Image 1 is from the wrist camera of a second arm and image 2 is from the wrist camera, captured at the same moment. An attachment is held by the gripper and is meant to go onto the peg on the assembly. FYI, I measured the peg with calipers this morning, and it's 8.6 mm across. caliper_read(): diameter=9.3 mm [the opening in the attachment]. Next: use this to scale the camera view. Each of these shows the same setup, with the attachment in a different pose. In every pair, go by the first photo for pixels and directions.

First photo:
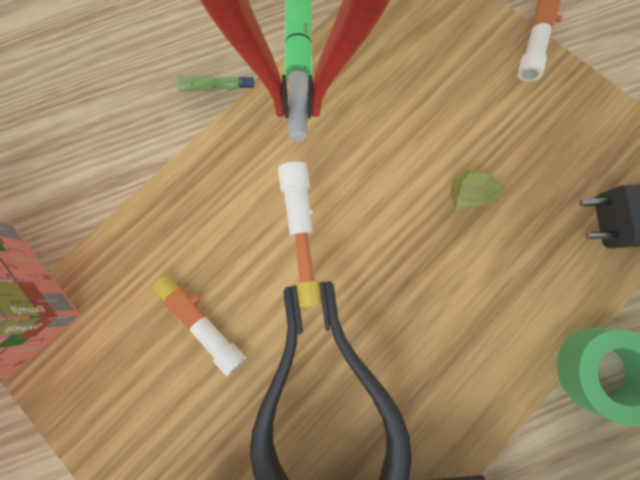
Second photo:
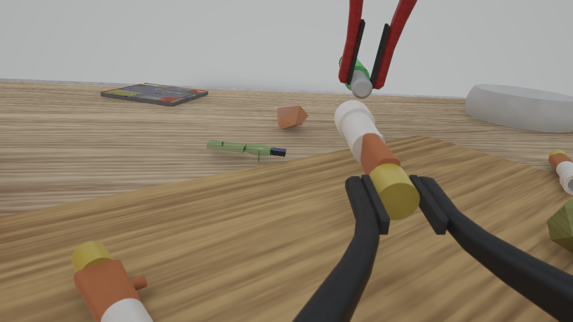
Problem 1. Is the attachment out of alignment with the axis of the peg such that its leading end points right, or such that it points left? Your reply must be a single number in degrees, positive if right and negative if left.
-8
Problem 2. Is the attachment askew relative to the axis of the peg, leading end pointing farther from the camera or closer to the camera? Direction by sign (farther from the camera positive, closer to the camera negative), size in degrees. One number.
-4
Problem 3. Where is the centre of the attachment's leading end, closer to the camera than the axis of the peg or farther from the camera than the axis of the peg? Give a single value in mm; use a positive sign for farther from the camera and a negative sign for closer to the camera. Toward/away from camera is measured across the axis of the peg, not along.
+10.3

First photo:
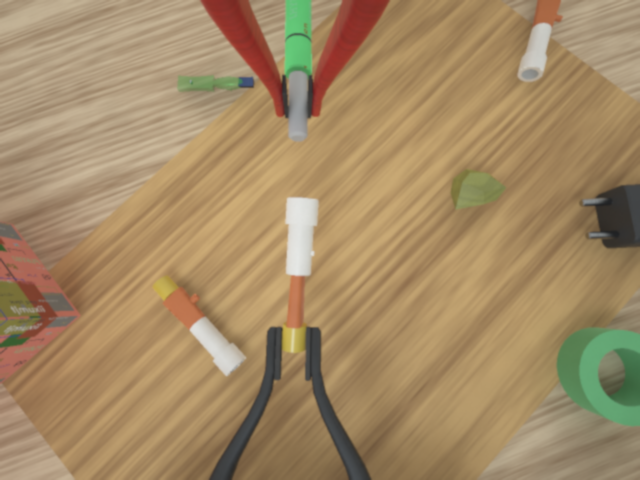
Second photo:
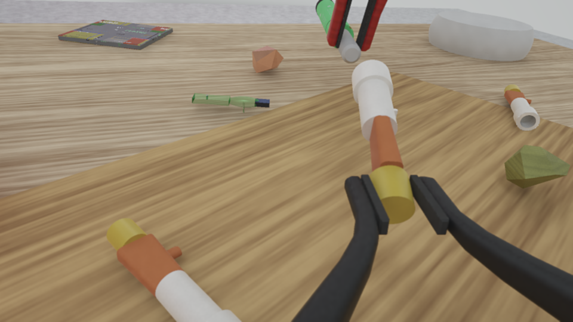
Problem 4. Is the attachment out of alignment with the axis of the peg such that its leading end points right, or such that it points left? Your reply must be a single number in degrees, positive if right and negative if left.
+3
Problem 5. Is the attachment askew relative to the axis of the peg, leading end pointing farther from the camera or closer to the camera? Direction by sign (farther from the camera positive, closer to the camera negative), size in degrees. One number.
-11
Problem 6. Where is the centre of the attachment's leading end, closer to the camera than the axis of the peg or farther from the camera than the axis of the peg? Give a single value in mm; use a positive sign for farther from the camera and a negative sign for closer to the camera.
-0.4

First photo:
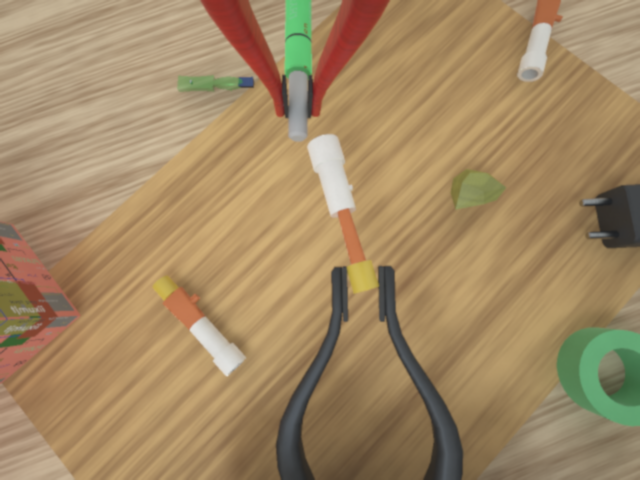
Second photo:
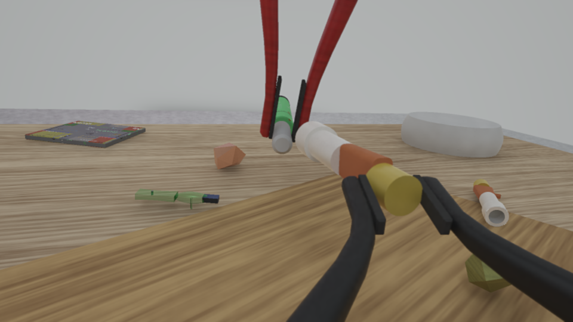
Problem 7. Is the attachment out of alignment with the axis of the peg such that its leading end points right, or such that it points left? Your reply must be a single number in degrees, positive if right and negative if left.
-15
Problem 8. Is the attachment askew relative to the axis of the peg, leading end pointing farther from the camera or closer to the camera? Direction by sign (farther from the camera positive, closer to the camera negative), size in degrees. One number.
+2
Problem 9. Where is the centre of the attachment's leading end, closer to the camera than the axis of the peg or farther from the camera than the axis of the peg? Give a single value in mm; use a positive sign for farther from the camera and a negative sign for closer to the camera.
-5.5

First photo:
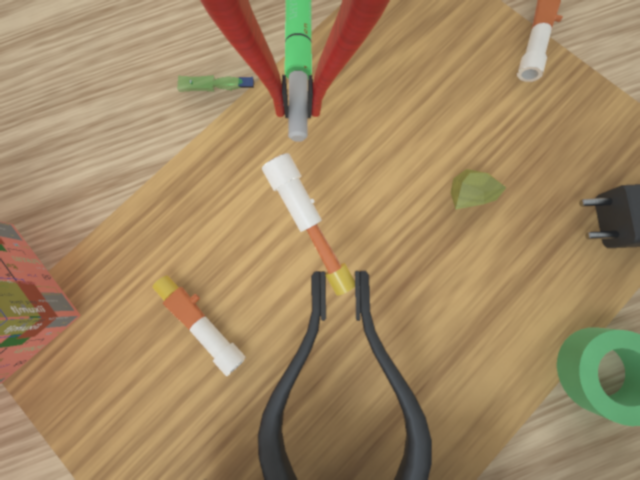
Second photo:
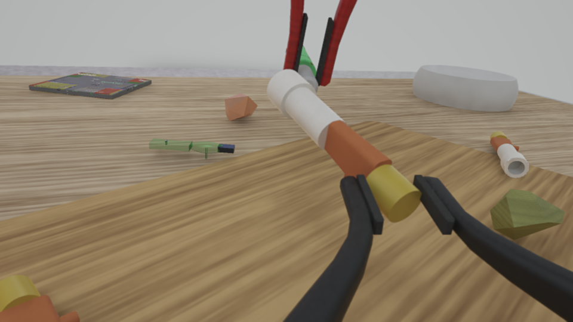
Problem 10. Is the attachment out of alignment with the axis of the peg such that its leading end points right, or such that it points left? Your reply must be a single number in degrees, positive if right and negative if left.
-30
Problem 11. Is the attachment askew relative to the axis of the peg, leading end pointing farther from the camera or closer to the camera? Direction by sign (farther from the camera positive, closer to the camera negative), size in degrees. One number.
-12
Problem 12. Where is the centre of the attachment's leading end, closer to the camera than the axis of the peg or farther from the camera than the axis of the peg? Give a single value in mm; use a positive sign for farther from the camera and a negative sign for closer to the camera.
-0.7

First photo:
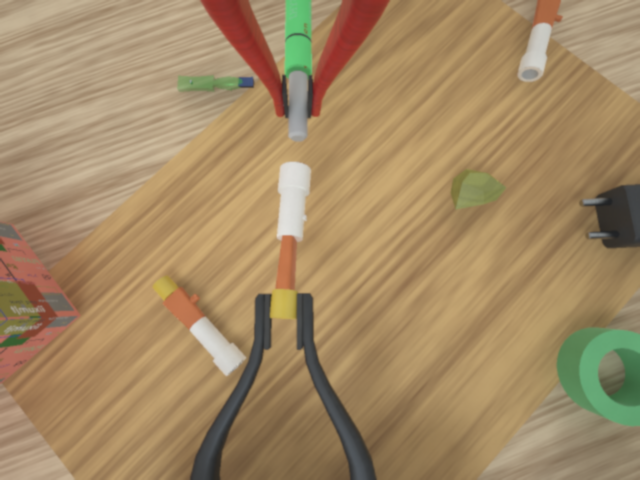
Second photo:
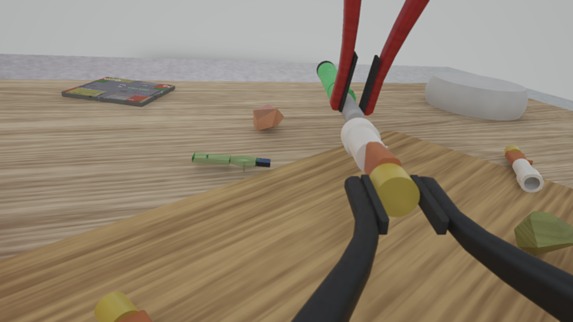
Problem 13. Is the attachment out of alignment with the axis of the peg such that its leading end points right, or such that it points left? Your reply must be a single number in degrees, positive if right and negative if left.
+4
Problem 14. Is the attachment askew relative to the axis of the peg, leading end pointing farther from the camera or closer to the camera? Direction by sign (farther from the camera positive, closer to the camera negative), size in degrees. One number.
+6
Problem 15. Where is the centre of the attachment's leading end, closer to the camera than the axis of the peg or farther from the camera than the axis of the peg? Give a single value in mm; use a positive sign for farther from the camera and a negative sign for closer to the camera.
+2.2

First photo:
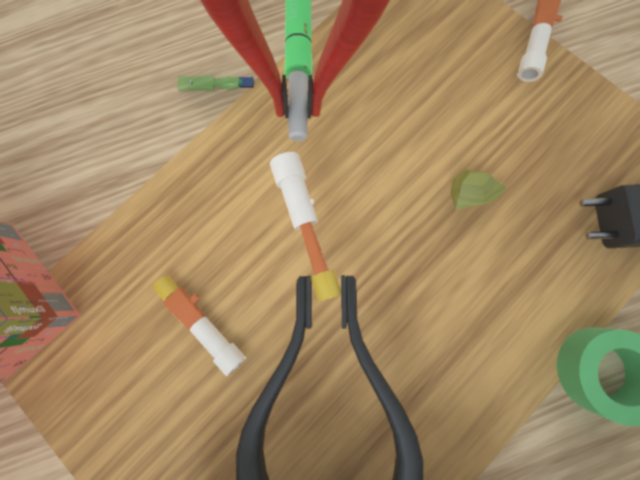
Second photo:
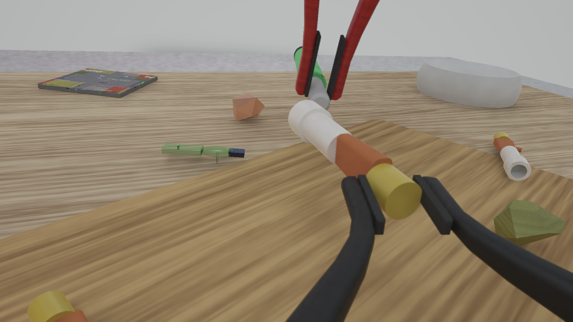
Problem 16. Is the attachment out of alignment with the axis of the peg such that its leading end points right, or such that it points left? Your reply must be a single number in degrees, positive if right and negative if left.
-18
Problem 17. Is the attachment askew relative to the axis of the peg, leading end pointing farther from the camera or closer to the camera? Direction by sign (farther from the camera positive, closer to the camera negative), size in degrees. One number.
+3
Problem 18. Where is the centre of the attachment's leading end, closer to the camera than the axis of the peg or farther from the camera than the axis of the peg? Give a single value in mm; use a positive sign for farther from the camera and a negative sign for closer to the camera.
+4.0
